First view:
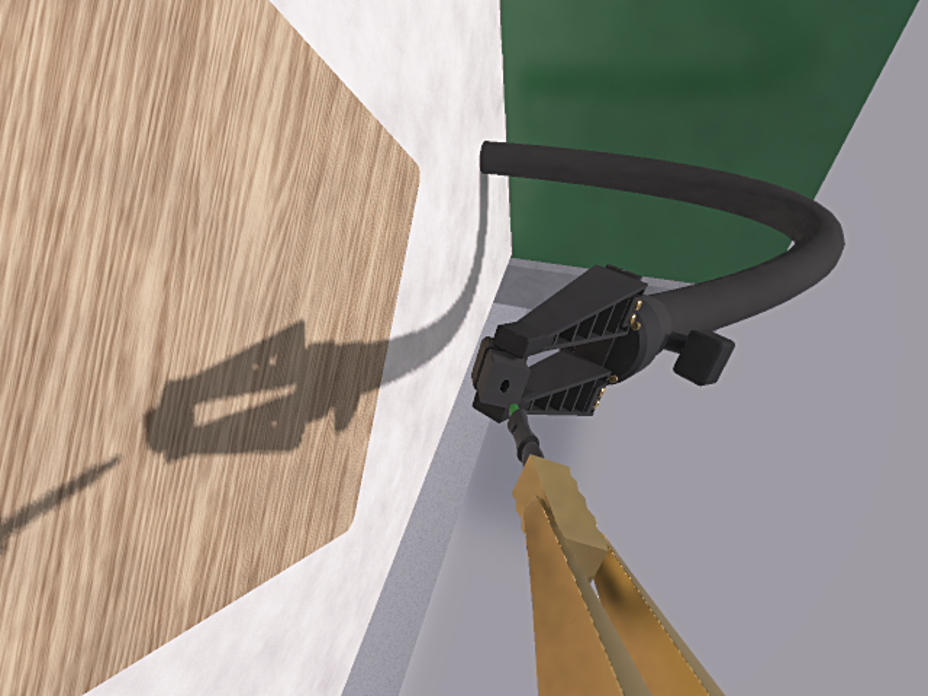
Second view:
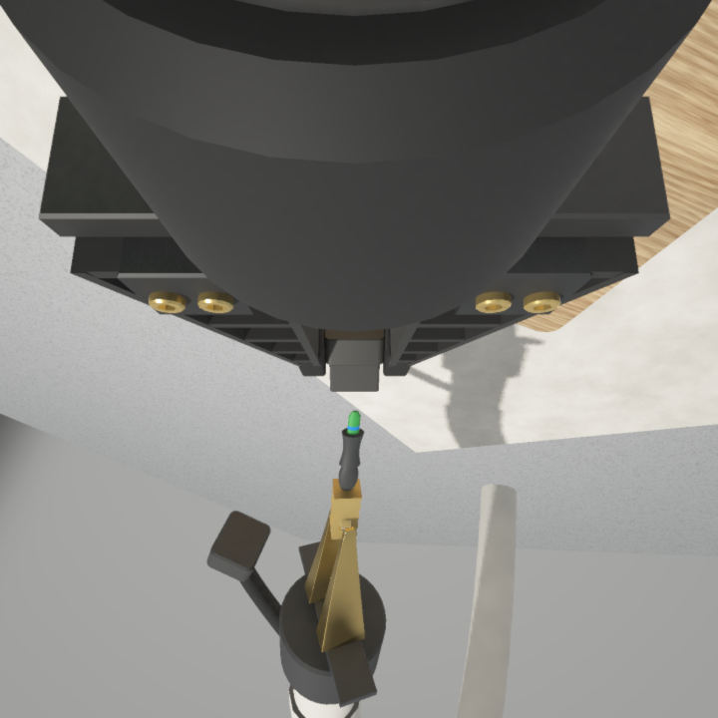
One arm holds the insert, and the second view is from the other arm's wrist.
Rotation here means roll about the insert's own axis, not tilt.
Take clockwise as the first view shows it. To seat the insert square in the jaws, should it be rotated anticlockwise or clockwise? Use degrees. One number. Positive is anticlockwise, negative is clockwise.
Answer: -13
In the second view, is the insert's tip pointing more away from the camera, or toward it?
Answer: toward
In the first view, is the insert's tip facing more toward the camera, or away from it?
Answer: away
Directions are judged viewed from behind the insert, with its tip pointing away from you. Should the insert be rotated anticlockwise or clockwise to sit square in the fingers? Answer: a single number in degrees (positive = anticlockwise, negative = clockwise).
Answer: -13
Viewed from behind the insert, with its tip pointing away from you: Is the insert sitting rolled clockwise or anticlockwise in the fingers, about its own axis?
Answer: anticlockwise
